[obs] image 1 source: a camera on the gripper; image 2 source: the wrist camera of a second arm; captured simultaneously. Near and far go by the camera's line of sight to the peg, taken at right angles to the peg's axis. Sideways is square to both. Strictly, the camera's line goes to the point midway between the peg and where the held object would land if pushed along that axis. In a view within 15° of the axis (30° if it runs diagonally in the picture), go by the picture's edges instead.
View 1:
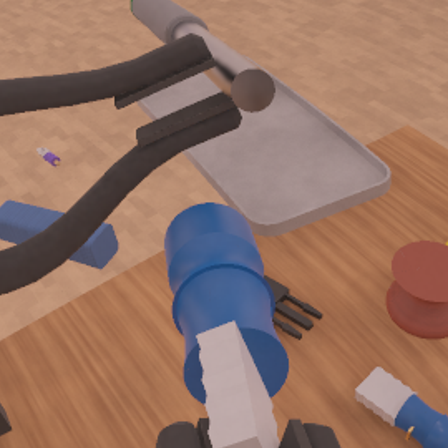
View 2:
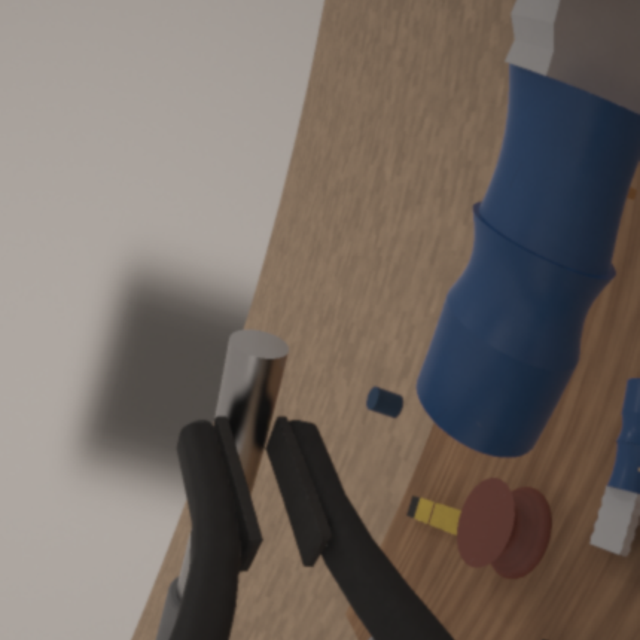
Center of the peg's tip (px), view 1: [253, 90]
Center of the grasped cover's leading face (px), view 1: [208, 242]
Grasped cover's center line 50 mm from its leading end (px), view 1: [237, 374]
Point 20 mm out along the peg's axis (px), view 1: [283, 117]
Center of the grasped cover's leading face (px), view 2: [477, 408]
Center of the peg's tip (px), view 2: [259, 343]
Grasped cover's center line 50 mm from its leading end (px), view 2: [584, 82]
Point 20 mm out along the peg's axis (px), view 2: [278, 232]
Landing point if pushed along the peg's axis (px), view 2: [468, 430]
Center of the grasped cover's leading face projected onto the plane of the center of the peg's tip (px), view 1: [205, 234]

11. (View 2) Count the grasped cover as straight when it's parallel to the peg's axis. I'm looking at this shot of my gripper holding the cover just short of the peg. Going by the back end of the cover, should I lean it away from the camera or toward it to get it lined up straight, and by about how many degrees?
Away from the camera, 7°

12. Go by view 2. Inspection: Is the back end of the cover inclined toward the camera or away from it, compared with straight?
The back end is inclined 7° toward the camera.

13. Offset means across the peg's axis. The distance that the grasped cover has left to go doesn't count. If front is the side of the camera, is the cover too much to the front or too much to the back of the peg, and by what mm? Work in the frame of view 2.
Too much to the front, 4.6 mm.

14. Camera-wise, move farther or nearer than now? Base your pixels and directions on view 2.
Farther
